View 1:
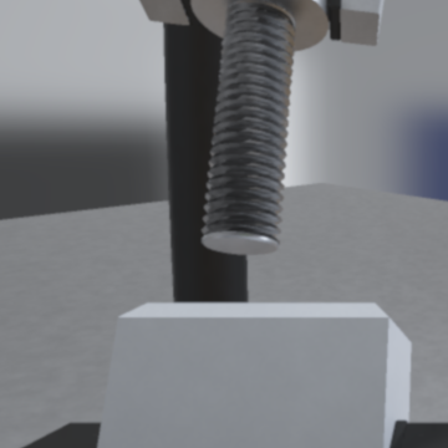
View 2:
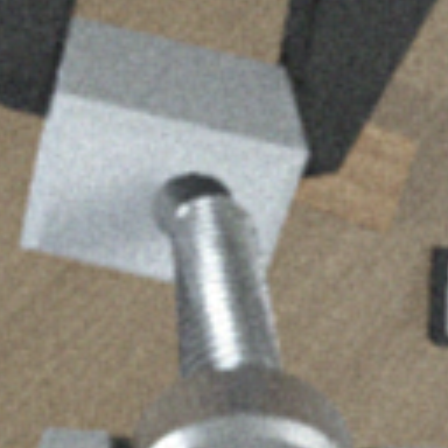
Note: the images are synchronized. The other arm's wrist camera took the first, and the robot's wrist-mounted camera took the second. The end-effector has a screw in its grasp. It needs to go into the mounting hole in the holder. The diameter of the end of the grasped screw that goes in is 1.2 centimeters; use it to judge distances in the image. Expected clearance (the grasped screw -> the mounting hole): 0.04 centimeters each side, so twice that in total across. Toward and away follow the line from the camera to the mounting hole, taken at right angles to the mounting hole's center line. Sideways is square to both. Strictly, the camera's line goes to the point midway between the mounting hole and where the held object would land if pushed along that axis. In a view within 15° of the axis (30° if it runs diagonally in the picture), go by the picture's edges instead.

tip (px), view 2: (213, 230)
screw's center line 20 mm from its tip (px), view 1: (251, 130)
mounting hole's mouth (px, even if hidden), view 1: (251, 314)
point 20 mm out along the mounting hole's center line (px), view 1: (263, 197)
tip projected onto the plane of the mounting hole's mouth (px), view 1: (234, 310)
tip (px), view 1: (240, 246)
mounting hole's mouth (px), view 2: (194, 209)
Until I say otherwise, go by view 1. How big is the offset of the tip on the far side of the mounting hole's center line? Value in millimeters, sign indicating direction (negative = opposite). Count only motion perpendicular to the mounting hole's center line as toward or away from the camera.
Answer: -3.0
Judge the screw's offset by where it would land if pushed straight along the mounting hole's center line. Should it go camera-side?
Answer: No.
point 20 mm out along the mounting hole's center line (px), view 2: (199, 293)
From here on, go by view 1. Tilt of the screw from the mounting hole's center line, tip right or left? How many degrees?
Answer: 0.9° right
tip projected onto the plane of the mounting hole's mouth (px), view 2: (209, 190)
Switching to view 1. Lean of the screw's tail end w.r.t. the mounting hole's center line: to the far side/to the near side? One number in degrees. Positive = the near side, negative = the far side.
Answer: 1.2
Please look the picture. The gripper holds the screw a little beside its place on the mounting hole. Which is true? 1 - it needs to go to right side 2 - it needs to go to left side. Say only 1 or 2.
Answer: 1
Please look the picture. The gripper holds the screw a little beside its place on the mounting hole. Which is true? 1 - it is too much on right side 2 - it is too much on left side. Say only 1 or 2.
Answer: 2
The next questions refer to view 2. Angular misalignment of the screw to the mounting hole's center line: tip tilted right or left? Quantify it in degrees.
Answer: 0.9° left
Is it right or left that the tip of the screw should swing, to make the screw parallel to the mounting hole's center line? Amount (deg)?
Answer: 0.9° right
